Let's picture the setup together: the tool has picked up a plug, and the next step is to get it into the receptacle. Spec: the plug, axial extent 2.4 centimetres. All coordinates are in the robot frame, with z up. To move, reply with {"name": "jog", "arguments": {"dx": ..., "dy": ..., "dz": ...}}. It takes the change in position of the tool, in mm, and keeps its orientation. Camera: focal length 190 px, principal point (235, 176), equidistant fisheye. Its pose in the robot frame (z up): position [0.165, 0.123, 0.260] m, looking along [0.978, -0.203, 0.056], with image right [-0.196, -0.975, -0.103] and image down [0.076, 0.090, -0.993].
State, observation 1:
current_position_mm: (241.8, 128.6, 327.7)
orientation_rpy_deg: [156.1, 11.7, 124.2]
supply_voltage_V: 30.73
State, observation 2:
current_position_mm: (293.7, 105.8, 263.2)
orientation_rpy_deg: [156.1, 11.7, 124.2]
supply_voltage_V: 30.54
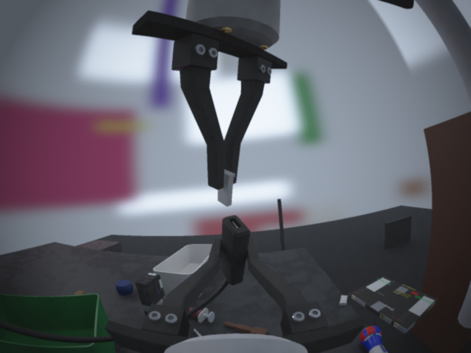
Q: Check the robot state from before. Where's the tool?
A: (293.7, 105.8, 263.2)
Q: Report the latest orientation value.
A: [156.1, 11.7, 124.2]
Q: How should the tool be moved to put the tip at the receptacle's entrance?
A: {"name": "jog", "arguments": {"dx": -5.6, "dy": -5.1, "dz": -14.2}}
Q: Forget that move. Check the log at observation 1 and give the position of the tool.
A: (241.8, 128.6, 327.7)
